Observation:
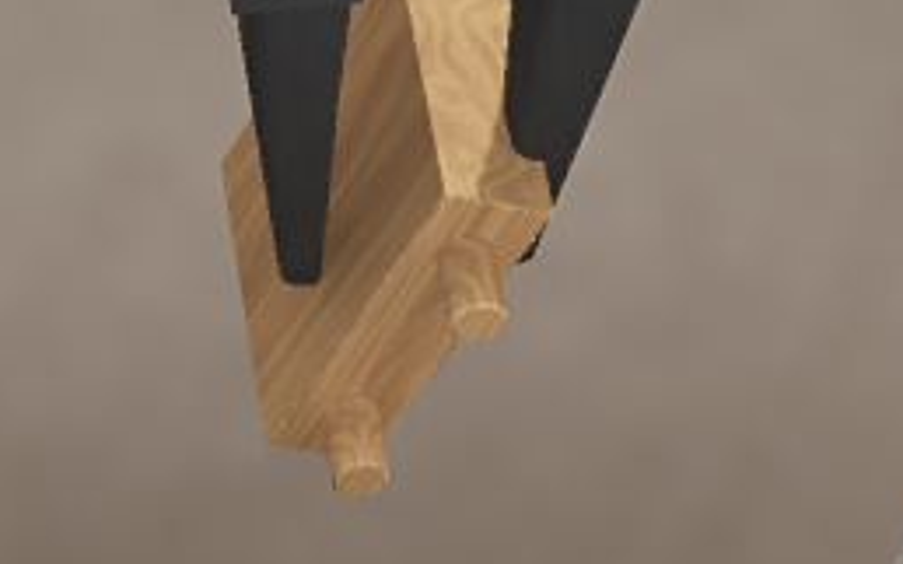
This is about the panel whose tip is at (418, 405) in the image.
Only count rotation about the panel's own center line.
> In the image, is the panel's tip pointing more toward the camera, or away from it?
Toward

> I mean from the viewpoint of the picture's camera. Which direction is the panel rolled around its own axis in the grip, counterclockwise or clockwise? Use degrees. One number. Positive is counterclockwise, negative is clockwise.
-23.1
